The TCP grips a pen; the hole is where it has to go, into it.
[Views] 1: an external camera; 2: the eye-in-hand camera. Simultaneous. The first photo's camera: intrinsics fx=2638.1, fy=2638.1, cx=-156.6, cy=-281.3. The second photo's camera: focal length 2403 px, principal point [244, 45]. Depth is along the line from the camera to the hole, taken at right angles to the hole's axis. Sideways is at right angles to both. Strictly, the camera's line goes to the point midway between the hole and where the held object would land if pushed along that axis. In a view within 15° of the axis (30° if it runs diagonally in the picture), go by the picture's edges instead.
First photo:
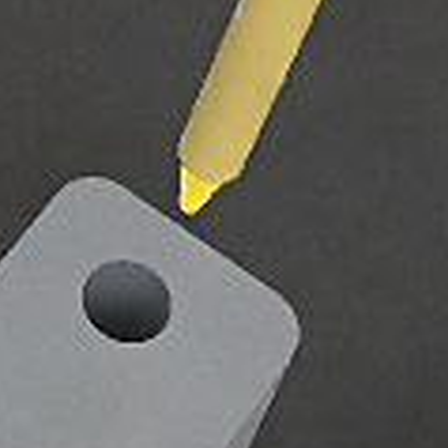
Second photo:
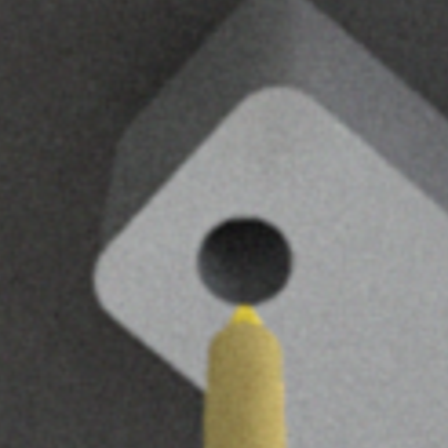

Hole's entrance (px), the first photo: [127, 301]
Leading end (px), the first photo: [181, 220]
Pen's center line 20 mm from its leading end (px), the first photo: [221, 131]
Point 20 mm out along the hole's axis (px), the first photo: [155, 220]
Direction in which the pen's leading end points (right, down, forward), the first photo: [-0.11, 0.62, 0.77]
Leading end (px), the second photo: [244, 303]
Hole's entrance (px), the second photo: [244, 261]
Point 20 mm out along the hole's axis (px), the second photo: [244, 330]
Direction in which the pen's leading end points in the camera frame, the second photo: [0.00, -0.23, 0.97]
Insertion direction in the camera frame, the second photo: [0.00, -0.27, 0.96]
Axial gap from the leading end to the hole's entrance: 0.0200 m
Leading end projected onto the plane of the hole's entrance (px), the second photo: [245, 236]
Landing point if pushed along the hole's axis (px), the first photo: [152, 301]
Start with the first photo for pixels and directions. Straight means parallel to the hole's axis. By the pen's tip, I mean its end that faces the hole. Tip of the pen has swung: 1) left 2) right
1
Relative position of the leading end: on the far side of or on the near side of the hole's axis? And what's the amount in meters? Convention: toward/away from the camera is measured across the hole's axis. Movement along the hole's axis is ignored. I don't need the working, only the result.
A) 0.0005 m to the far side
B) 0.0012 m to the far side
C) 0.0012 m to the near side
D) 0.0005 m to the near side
B
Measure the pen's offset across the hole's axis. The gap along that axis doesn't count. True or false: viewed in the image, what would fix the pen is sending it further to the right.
False
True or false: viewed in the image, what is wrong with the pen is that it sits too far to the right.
True
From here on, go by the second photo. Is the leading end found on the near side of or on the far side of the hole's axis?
Near side
